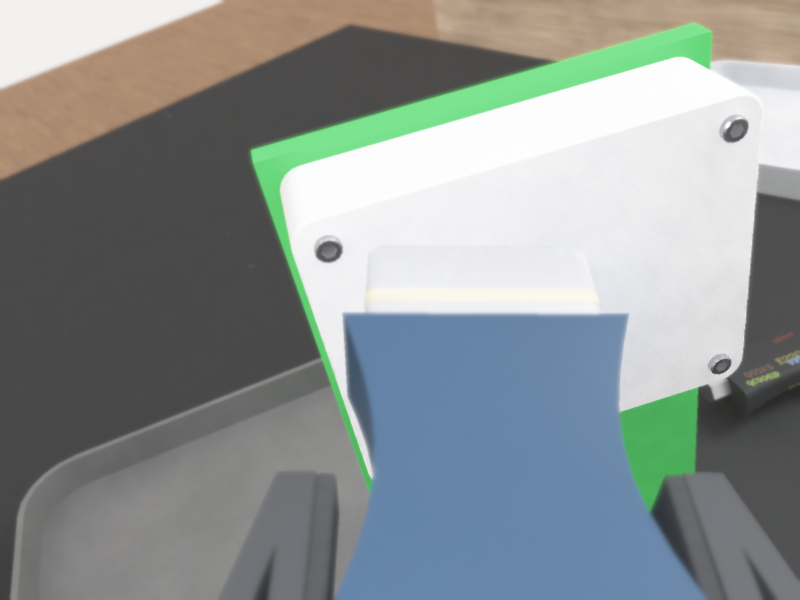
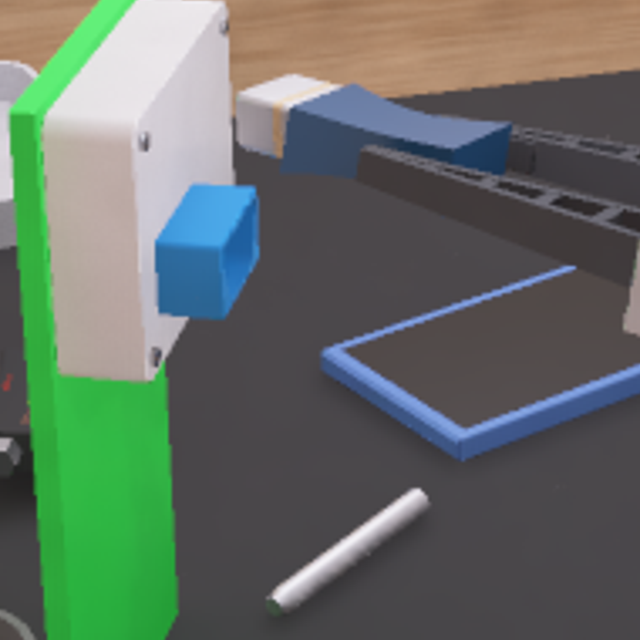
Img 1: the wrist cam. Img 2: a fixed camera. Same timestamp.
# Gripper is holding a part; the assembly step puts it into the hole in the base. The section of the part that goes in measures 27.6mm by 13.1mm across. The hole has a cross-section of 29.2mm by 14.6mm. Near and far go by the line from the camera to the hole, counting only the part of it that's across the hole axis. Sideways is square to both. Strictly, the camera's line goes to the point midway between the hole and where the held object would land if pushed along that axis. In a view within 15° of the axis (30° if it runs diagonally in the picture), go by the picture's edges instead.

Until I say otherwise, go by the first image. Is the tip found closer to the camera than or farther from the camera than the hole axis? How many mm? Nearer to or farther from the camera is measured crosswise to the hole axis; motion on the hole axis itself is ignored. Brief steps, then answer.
The first image: tip at (472, 282), hole at (518, 425)
The second image: tip at (260, 111), hole at (240, 252)
Let g be the gap along the axis, d the offset away from the first image's camera, and s the offset to the right in the first image
s ≈ 3.9 mm
In the first image it looks -19.3 mm out along the axis: 0.74 g + 0.67 d - 0.01 s = -19.3
In the second image it looks -30.3 mm across the axis (down is positive): 0.77 d - 0.64 s = -30.3
Solving: g = 6.7 mm, d = -36.1 mm
=> closer, 36.1 mm
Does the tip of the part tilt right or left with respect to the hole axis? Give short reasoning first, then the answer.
Tip at (472, 282)
30 mm back along its center line: (493, 470)
If it were straight, that would be at (560, 439)
The difference has a component of 73.4 px left
At about 9.82 px/mm, that's 73.4 / 9.82 = 7.5 mm
Its back end leans asin(7.5 / 30) = 14° that way, so its tip points right
=> right
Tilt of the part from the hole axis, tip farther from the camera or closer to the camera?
closer
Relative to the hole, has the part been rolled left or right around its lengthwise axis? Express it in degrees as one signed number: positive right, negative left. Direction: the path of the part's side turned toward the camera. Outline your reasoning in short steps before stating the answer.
Across its tip, its midline runs from (376, 282) to (568, 283)
Matched to the hole, that would run from (379, 296) to (569, 268)
So it's rolled about 11° right
=> 11
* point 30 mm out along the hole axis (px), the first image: (593, 575)
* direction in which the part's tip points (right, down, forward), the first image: [0.00, -0.66, 0.75]
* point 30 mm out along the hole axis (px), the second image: (373, 263)
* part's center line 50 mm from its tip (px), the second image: (474, 167)
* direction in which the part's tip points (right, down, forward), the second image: [-0.89, -0.24, 0.38]
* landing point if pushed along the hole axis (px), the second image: (229, 109)
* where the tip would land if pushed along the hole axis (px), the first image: (458, 257)
